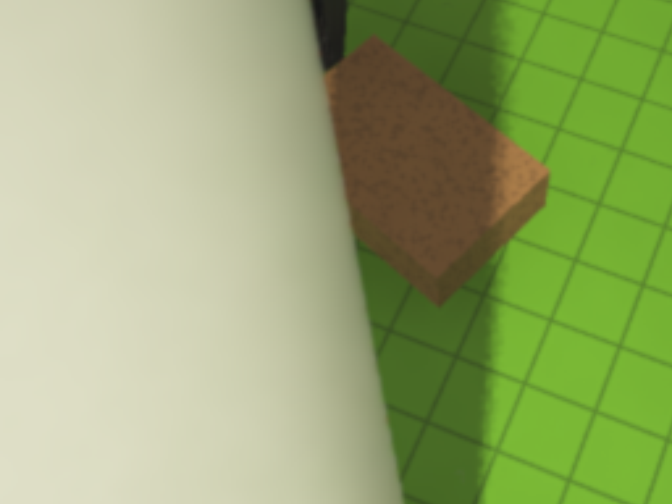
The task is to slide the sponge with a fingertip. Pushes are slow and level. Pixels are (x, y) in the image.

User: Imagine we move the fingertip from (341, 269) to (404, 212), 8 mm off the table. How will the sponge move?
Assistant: It slides, and turns counterclockwise by about 10° (seen from above).
